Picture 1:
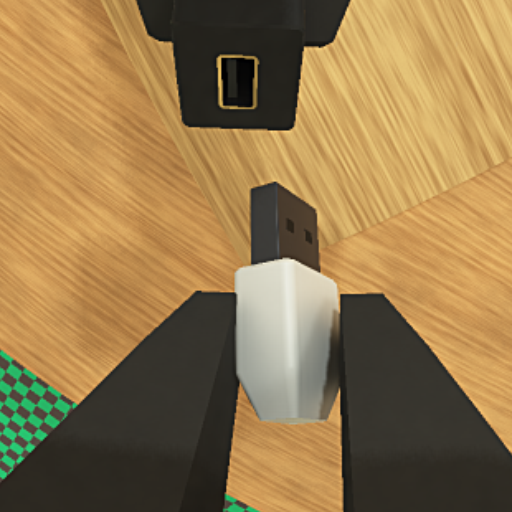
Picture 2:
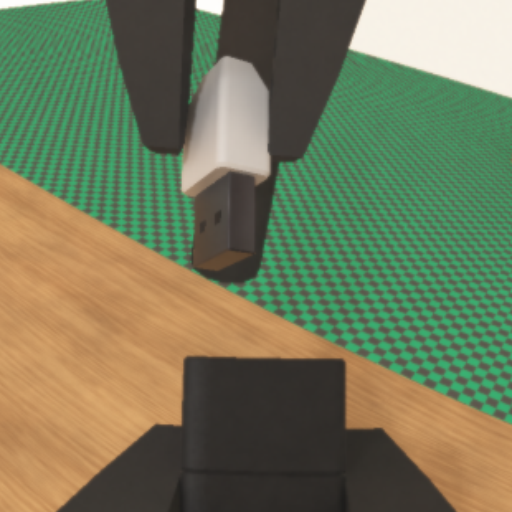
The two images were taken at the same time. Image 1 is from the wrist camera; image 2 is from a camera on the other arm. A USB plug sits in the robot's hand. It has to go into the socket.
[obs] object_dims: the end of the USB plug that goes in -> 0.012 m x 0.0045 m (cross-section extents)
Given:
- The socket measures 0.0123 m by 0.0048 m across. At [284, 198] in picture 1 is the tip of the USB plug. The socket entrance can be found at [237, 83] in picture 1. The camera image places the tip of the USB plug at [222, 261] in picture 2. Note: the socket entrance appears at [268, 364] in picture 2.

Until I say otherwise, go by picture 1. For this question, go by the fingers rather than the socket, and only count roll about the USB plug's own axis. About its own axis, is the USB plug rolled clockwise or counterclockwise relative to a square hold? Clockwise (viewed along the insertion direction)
Counterclockwise
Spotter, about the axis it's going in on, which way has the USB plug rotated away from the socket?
Counterclockwise
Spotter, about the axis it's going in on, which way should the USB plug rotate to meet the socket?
Clockwise
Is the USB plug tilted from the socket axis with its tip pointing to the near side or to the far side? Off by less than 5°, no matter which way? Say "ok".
ok
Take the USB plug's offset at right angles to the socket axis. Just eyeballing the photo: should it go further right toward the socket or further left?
It should go further left.
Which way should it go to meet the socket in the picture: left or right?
Left
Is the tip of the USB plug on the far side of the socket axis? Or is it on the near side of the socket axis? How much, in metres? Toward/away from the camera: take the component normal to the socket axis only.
0.0072 m to the far side
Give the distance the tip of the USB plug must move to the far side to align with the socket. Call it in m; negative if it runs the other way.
-0.0072
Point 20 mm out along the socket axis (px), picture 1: [232, 202]
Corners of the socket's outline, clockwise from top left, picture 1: [220, 57], [254, 58], [253, 107], [222, 106]
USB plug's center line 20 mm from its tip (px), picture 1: [289, 331]
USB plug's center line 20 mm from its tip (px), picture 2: [225, 138]
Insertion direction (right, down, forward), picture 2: [-0.01, 0.93, -0.36]
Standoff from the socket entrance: 0.0156 m
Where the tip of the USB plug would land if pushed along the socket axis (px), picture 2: [219, 366]
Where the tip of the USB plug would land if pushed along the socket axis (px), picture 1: [284, 111]
